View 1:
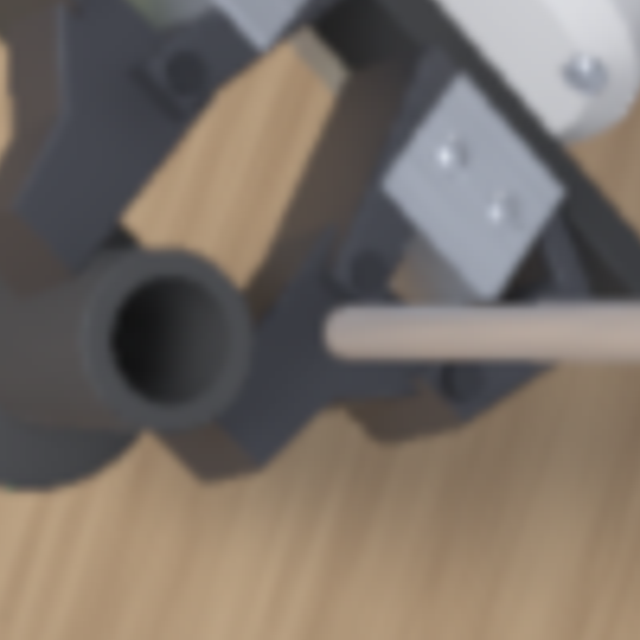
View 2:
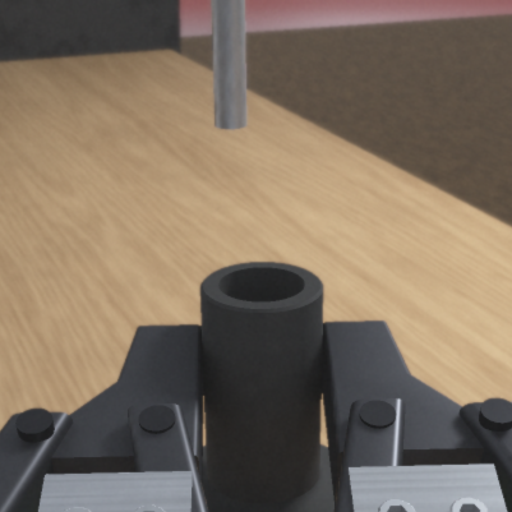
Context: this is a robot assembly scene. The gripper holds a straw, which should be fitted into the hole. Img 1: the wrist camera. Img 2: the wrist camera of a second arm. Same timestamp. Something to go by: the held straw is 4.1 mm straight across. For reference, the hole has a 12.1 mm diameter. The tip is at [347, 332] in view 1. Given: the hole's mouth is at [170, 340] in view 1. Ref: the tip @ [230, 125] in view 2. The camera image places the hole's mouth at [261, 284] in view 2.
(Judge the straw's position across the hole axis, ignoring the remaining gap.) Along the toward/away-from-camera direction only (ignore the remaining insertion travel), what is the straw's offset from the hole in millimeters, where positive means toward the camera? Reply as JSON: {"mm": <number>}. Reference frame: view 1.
{"mm": -5.9}
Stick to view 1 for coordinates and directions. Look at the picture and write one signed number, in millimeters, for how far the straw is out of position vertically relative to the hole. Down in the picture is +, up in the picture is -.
-0.7 mm
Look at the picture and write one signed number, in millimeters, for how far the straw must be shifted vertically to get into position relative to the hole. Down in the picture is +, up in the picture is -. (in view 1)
+0.7 mm
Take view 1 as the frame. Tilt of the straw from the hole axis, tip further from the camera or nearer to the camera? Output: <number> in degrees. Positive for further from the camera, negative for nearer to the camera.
0
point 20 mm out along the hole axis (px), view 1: [265, 340]
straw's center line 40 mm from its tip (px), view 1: [605, 332]
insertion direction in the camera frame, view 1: [-0.51, 0.00, 0.86]
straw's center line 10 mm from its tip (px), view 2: [228, 43]
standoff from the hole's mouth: 23.7 mm
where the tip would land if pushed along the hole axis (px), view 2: [234, 298]
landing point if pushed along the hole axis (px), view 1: [228, 332]
